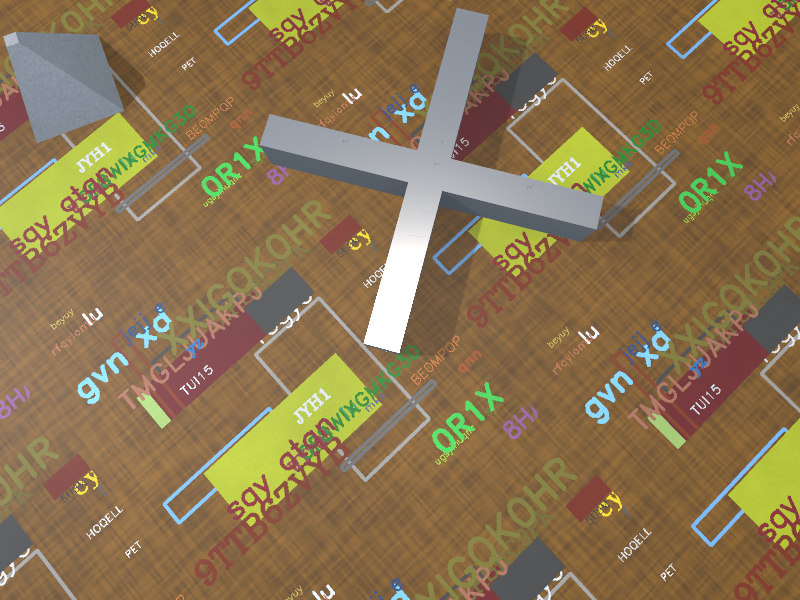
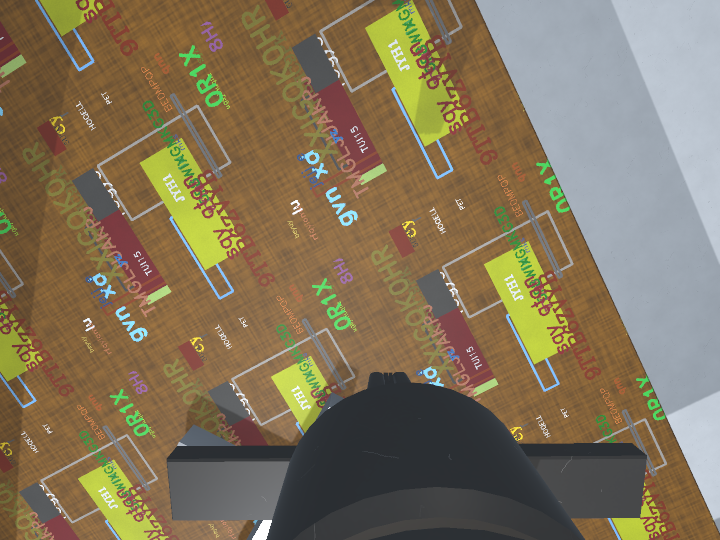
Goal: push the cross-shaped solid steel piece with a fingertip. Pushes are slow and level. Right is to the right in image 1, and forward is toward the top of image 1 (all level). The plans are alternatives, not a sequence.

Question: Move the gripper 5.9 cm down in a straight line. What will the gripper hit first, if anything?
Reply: Nothing

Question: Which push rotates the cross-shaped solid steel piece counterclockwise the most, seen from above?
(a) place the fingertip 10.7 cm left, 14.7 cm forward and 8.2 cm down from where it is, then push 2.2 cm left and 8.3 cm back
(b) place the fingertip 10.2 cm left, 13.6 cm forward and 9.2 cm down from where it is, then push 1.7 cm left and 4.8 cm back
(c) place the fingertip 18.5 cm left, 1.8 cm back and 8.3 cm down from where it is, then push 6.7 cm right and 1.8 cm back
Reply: (c)

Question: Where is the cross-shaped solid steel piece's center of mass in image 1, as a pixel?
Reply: [428, 179]
